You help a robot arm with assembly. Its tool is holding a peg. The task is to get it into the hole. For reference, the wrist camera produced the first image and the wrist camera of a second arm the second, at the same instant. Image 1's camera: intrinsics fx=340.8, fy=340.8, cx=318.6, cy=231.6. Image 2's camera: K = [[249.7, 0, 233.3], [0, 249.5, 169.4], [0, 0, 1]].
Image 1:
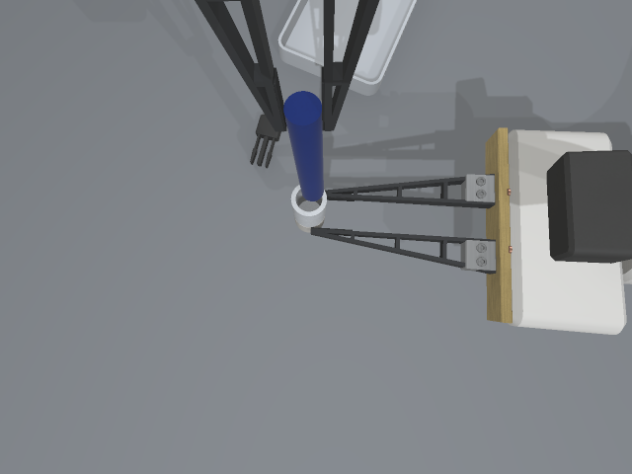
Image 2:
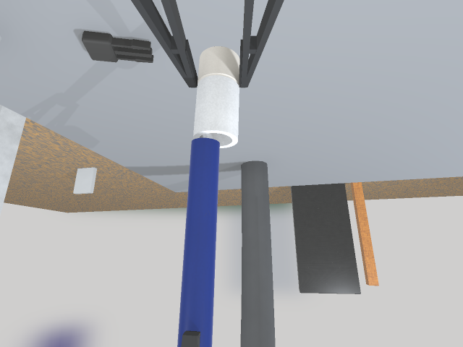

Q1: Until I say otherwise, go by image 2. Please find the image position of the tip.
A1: (205, 143)
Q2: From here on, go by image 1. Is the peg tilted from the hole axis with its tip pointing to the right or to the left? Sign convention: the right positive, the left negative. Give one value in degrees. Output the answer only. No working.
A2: 2
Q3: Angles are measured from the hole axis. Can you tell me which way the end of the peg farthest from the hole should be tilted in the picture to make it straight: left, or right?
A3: Right
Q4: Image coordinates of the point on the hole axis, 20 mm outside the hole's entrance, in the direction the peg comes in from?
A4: (308, 186)
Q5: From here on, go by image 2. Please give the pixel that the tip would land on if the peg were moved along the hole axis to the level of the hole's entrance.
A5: (205, 138)
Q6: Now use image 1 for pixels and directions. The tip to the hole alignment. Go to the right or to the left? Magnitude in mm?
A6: left, 2.1 mm
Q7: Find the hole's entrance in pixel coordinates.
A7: (309, 198)
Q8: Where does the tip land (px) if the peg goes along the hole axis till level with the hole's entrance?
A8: (312, 192)
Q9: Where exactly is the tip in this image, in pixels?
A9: (312, 190)
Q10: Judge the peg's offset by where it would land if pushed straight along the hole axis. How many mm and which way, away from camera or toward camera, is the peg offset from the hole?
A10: 4.0 mm away from the camera.
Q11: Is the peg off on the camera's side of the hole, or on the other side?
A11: the other side
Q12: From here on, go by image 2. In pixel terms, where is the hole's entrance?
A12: (215, 140)
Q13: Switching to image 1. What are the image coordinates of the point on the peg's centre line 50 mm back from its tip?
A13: (307, 150)
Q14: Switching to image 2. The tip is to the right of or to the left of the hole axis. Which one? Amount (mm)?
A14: left, 4.3 mm
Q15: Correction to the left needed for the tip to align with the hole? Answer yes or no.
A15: no
